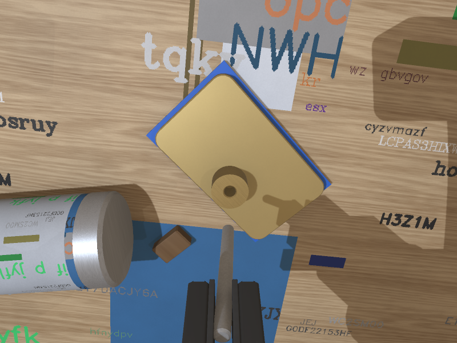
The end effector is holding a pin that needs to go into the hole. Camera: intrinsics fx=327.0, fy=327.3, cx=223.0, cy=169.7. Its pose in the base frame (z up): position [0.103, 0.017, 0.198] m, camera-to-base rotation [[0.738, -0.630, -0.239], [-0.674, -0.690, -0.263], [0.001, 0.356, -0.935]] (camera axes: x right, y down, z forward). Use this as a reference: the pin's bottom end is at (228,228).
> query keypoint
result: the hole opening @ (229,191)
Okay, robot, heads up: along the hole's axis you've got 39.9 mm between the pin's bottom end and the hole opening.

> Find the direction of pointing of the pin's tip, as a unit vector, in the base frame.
[0.01, -0.05, -1.00]
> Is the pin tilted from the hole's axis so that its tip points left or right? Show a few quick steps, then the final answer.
Tip at (228,228)
50 mm back along its center line: (223,308)
If it were straight, that would be at (230,311)
The difference has a component of 6.7 px left
At about 3.16 px/mm, that's 6.7 / 3.16 = 2.1 mm
Its back end leans asin(2.1 / 50) = 2° that way, so its tip points right
Final answer: Right
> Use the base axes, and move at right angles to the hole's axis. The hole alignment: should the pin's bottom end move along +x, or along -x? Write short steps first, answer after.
Move right ≈ 1.6 mm, along [0.76, -0.64, 0.00]
Move to the far side ≈ -0.3 mm, along [-0.64, -0.76, 0.00]
x: 1.6 × 0.76 + -0.3 × -0.64 = 1.4 mm
Final answer: +x
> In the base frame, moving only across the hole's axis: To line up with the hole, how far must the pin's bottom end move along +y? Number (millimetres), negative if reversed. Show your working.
Move right ≈ 1.6 mm, along [0.76, -0.64, 0.00]
Move to the far side ≈ -0.3 mm, along [-0.64, -0.76, 0.00]
y: 1.6 × -0.64 + -0.3 × -0.76 = -0.8 mm
Final answer: -0.8
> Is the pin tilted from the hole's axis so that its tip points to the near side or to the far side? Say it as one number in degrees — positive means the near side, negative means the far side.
-2
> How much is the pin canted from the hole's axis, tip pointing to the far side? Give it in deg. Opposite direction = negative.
2
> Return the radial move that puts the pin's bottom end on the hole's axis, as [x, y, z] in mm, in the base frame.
[1.4, -0.8, 0.0]
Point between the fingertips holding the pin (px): (223,294)
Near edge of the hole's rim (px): (229,186)
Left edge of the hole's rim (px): (224,192)
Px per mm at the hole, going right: 1.7
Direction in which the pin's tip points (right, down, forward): [0.04, -0.33, 0.94]
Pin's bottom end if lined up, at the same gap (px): (231,228)
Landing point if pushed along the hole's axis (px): (227,192)
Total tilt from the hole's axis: 3°
